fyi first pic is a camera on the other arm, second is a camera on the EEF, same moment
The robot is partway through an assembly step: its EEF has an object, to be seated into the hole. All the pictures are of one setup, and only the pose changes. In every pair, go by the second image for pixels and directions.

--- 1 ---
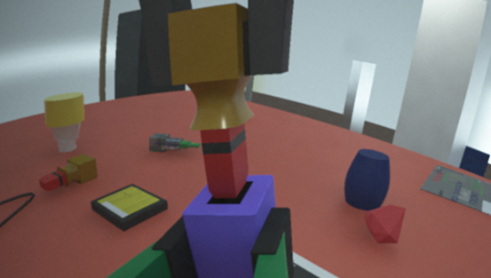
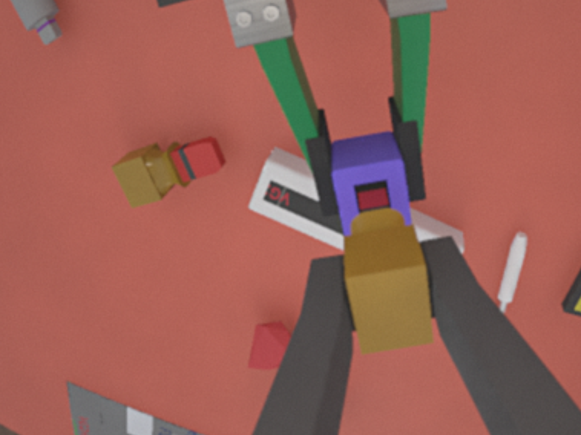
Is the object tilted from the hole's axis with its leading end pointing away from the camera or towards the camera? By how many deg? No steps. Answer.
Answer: 0°
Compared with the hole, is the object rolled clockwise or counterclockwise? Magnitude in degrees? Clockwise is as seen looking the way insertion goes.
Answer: 0°
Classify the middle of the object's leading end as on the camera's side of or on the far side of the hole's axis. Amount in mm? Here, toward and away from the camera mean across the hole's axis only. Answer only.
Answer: 0.0 mm
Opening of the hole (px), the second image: (374, 207)
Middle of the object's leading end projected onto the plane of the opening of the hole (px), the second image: (374, 207)

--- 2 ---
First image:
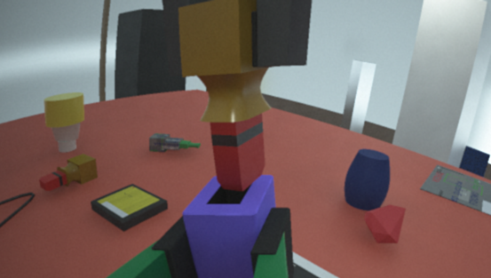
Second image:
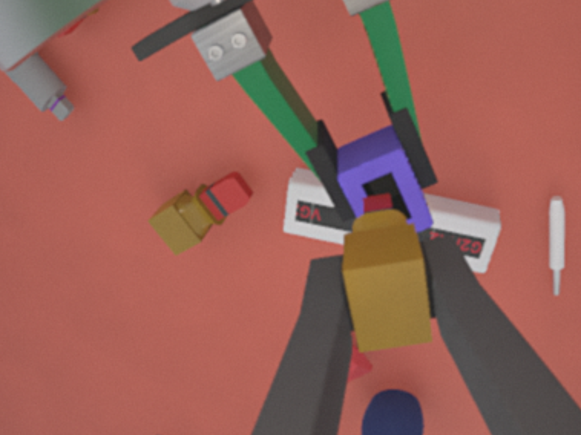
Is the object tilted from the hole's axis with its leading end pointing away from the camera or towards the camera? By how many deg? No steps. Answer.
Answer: Away, 2°
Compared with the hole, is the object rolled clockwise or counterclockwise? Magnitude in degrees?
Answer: Clockwise, 14°
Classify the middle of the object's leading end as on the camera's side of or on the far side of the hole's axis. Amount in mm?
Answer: Far side, 2.8 mm
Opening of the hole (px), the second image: (387, 201)
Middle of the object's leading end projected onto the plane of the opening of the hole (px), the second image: (379, 210)

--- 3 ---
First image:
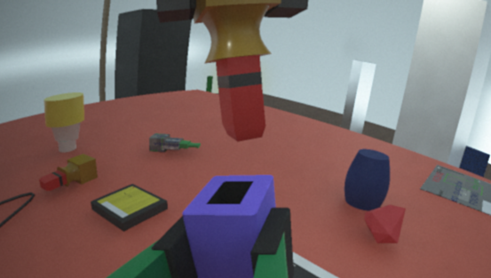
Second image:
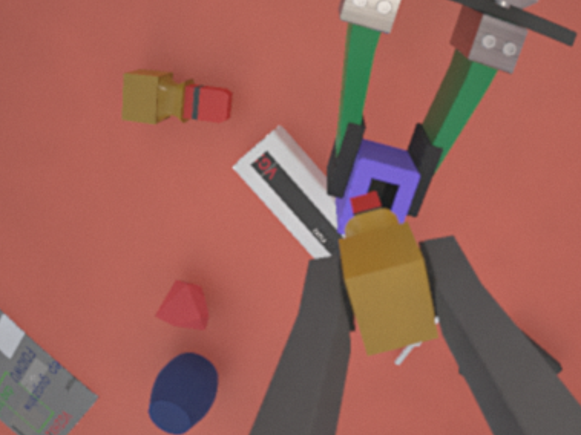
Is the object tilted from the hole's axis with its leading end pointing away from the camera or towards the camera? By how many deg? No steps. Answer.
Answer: Towards, 2°
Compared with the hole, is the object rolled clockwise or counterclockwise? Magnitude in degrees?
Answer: Counterclockwise, 30°
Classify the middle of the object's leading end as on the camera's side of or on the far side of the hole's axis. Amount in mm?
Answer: Camera's side, 6.4 mm
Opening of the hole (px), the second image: (378, 204)
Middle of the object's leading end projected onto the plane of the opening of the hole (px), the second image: (362, 191)
